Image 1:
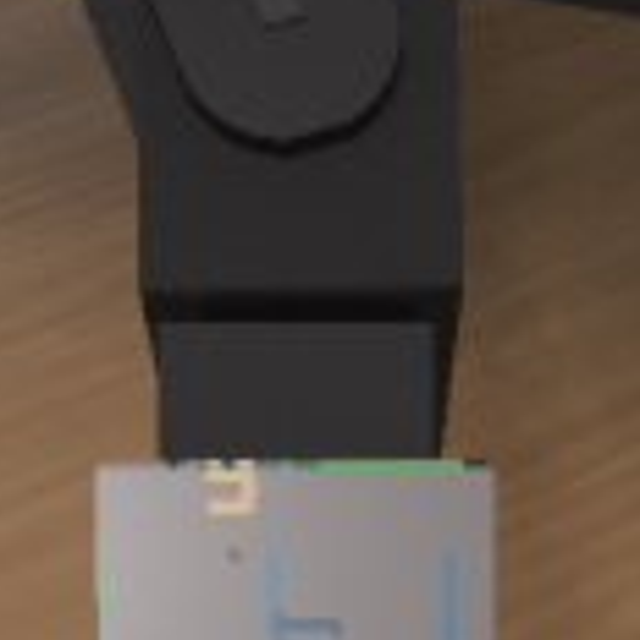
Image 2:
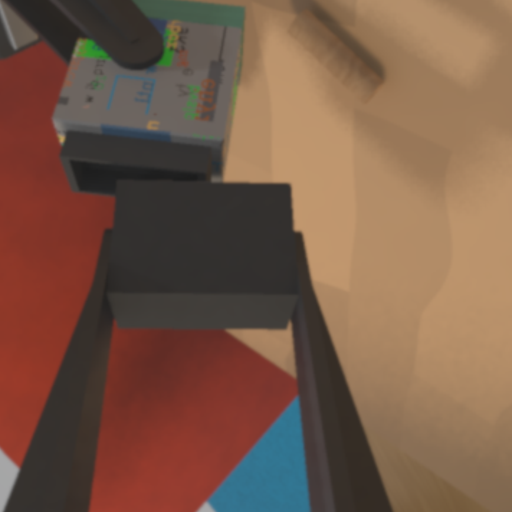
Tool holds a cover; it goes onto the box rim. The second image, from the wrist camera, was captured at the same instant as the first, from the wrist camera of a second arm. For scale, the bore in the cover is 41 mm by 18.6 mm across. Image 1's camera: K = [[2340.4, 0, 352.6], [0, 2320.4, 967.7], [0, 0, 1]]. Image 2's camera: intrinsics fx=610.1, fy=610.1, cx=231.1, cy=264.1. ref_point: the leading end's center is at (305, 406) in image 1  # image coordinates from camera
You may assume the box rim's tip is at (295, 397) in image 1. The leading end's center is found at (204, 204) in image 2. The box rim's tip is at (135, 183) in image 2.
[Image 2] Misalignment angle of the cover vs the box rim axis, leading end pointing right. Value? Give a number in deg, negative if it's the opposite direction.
-7
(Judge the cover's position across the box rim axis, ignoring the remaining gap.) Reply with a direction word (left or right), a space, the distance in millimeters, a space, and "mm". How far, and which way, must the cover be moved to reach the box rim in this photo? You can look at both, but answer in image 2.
left 19.4 mm
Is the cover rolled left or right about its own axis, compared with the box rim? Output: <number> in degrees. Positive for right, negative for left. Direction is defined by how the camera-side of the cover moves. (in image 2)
1
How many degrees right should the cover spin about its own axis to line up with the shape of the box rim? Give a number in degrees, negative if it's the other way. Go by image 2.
-1
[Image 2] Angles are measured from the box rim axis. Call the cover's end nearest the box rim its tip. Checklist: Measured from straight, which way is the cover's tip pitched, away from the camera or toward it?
The tip is pitched 2° away from the camera.
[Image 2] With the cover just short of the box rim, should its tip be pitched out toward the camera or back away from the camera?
Out toward the camera
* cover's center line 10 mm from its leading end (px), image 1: (304, 284)
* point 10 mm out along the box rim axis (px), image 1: (294, 254)
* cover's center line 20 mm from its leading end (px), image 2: (203, 269)
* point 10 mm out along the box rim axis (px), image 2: (128, 213)
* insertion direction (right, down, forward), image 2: [0.12, -0.88, 0.46]
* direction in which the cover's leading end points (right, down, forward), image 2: [-0.01, -0.89, 0.46]
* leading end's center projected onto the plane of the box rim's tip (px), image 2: (206, 193)
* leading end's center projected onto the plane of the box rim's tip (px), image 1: (306, 455)
